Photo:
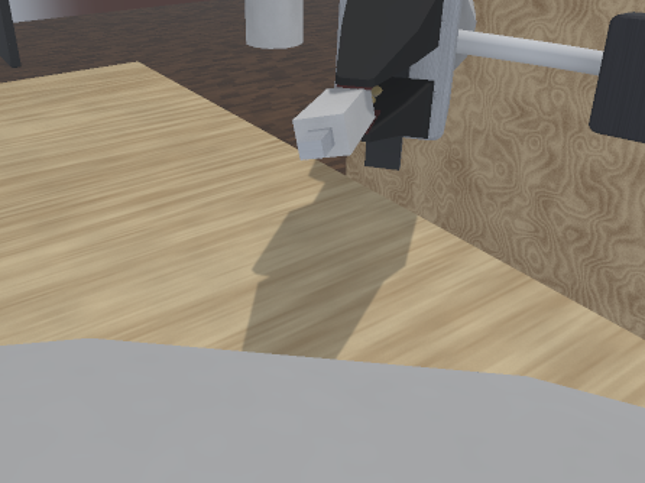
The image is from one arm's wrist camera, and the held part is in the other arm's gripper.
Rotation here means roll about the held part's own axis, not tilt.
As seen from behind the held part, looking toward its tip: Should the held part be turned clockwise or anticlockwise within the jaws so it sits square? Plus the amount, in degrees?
anticlockwise, 14°
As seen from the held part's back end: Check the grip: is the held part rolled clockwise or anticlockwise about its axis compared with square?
clockwise
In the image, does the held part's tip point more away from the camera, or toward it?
toward
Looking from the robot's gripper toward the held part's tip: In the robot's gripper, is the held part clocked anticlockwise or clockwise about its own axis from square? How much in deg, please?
clockwise, 14°
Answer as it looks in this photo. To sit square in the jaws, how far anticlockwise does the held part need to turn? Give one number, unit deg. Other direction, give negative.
-14
